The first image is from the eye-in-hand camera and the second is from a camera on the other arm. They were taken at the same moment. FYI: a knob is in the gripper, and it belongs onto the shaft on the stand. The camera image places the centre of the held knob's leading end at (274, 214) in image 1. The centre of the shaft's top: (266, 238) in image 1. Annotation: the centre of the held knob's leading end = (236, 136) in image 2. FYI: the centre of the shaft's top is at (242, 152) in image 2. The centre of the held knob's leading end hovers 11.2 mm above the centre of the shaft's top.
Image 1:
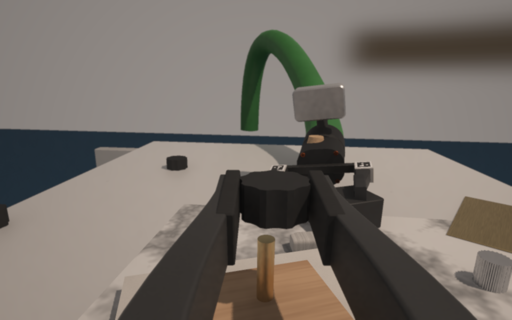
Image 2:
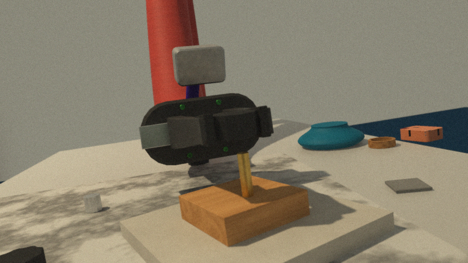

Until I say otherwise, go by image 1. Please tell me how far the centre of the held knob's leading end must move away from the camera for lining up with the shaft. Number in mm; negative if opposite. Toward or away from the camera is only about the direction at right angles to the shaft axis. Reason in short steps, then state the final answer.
Image 1: bottom at (274, 214), shaft at (266, 238)
Image 2: bottom at (236, 136), shaft at (242, 152)
Let g be the gap along the axis, d the offset away from image 1's camera, and s the offset to the right in image 1
s ≈ 3.1 mm
In image 1 it looks 10.2 mm out along the axis: 0.88 g + 0.48 d - 0.01 s = 10.2
In image 2 it looks 10.8 mm out along the axis: 0.98 g - 0.18 d - 0.04 s = 10.8
Solving: g = 11.3 mm, d = 0.7 mm
Final answer: -0.7

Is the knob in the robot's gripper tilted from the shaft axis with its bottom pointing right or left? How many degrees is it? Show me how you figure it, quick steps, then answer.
Bottom at (274, 214)
10 mm back along its center line: (274, 191)
If it were straight, that would be at (275, 192)
The difference has a component of 0.2 px left
At about 2.4 px/mm, that's 0.2 / 2.4 = 0.1 mm
Its top leans asin(0.1 / 10) = 1° that way, so its bottom points right
Final answer: right, 1 deg
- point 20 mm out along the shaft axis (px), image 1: (267, 195)
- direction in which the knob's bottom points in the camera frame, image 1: [-0.01, 0.97, 0.22]
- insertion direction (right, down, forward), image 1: [-0.02, 0.97, 0.25]
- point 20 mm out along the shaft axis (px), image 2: (238, 122)
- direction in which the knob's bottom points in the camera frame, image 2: [0.12, 0.98, 0.15]
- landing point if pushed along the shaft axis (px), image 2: (238, 153)
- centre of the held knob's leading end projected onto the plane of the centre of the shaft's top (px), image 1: (273, 238)
